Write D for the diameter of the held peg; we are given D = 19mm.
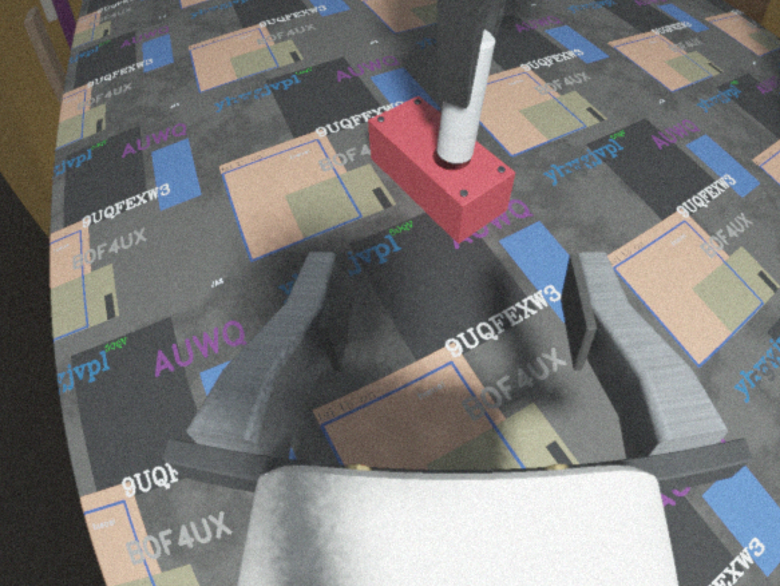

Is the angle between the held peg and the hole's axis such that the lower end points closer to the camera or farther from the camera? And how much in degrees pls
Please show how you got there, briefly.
Lower end at (454, 152)
20 mm back along its center line: (459, 122)
If it were straight, that would be at (457, 123)
The difference has a component of 1.3 px farther from the camera
At about 1.31 px/mm, that's 1.3 / 1.31 = 1.0 mm
Its back end leans asin(1.0 / 20) = 3° that way, so its lower end points closer to the camera
Answer: Closer, 3°
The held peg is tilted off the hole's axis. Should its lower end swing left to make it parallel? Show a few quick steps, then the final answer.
Lower end at (454, 152)
20 mm back along its center line: (459, 122)
If it were straight, that would be at (457, 123)
The difference has a component of 2.3 px right
At about 2.02 px/mm, that's 2.3 / 2.02 = 1.1 mm
Its back end leans asin(1.1 / 20) = 3° that way, so its lower end points left
Answer: No
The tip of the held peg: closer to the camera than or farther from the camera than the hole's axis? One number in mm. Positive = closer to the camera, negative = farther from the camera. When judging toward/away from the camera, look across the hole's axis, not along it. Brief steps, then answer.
Lower end at (454, 152), hole at (451, 156)
Gap along the axis ≈ 6.6 mm
Pushed straight in, it lands at (453, 161)
Its miss has a component of 5.3 px closer to the camera
Scale that way ≈ 1.32 px/mm
Offset = 5.3 / 1.32 = 4.0 mm
Answer: 4.0
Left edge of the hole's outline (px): (432, 154)
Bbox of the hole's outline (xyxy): [432, 143, 471, 170]
